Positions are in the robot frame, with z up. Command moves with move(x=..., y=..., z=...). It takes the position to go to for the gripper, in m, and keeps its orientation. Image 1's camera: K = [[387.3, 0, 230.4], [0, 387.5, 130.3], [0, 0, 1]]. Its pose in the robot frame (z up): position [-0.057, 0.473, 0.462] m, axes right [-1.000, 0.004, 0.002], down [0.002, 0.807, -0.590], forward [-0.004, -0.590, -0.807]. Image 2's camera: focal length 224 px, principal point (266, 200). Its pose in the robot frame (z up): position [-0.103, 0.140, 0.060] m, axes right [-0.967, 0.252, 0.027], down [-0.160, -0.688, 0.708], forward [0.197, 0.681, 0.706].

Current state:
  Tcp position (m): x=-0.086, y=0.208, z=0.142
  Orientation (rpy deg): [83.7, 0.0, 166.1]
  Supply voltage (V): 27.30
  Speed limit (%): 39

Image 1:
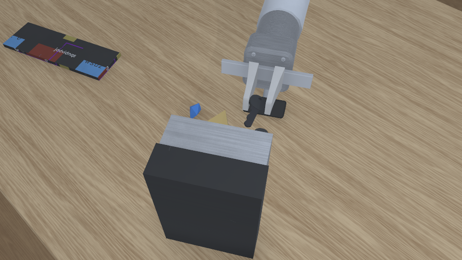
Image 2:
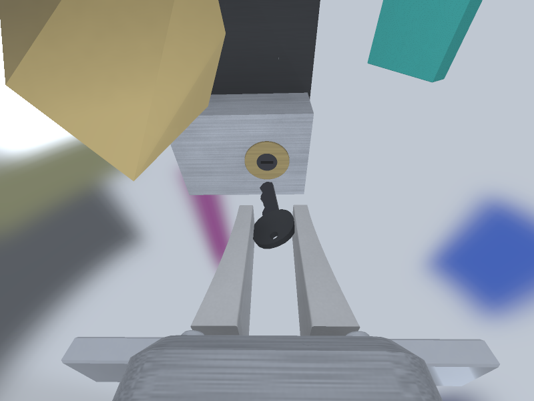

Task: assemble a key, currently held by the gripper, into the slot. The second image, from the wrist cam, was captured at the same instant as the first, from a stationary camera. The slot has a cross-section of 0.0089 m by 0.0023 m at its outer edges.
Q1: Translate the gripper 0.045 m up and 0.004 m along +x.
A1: move(x=-0.082, y=0.208, z=0.187)
